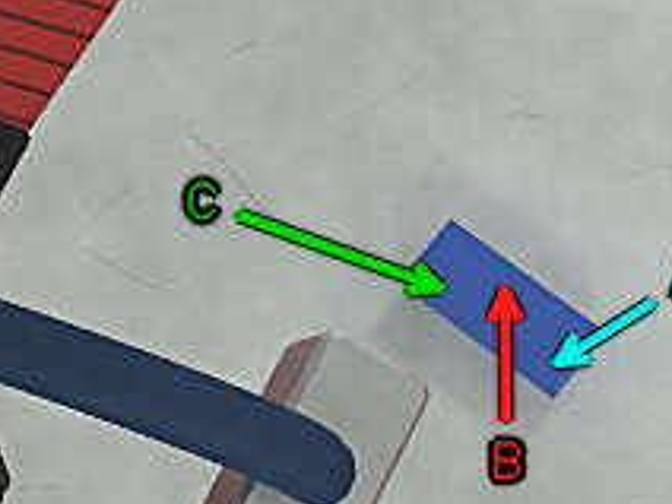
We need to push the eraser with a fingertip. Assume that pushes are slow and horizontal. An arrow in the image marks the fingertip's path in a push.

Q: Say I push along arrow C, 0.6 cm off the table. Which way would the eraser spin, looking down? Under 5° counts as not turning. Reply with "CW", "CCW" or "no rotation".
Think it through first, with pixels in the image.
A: The push goes from (241, 216) to (438, 287).
In the image, it goes mostly right.
The center of mass is at (502, 308).
The push's line passes through the center of mass.
Pushing right, through the center of mass, slides it with almost no turn.
Answer: no rotation
